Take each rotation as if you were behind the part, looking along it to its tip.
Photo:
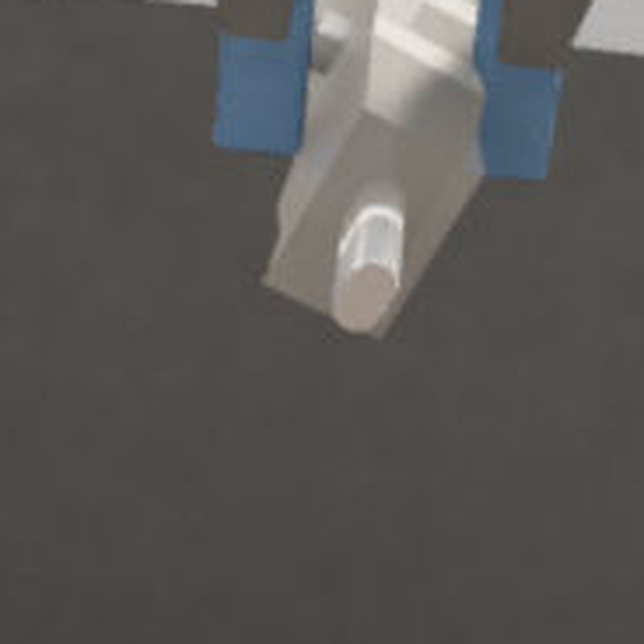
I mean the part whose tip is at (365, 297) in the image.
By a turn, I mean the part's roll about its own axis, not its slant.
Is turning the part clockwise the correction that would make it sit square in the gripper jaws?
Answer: Yes
